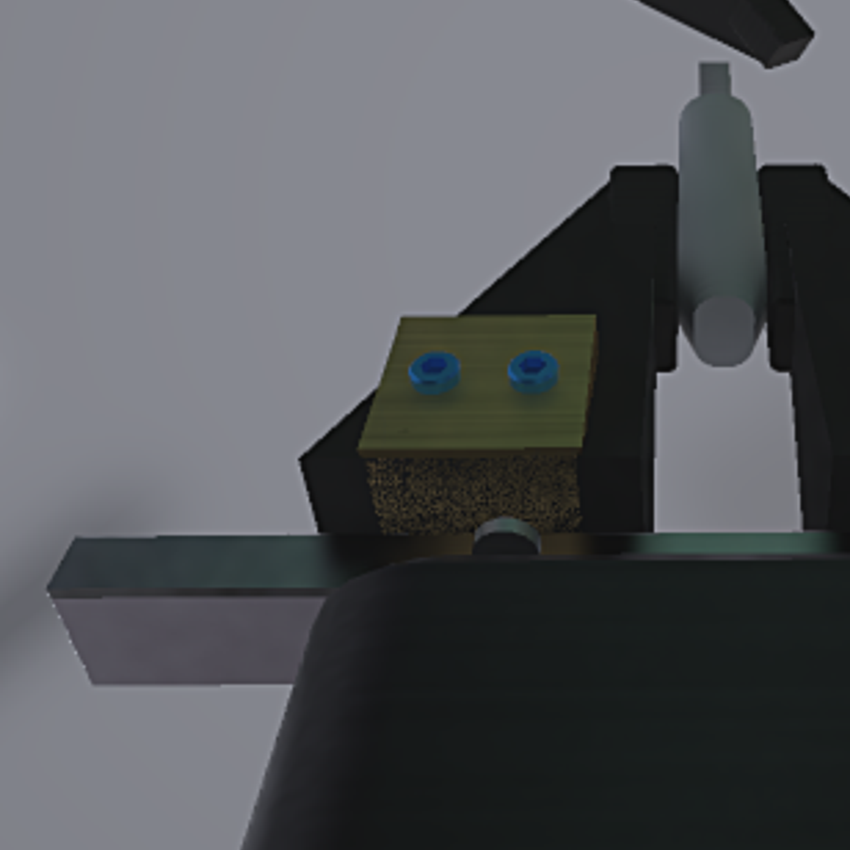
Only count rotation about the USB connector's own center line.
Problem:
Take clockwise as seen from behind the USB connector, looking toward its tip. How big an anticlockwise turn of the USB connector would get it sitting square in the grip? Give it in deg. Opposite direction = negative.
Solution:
0
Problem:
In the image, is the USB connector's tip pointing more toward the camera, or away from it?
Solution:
away
